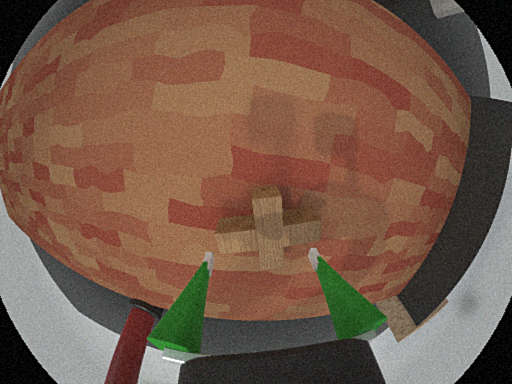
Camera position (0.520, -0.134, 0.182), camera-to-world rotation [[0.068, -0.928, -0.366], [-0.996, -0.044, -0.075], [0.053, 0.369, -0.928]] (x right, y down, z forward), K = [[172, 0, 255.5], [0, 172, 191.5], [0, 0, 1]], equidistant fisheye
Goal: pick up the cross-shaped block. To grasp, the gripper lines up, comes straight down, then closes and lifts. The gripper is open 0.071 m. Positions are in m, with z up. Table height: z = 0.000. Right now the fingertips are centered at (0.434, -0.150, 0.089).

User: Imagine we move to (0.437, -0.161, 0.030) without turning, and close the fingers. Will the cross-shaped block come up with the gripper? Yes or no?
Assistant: Yes
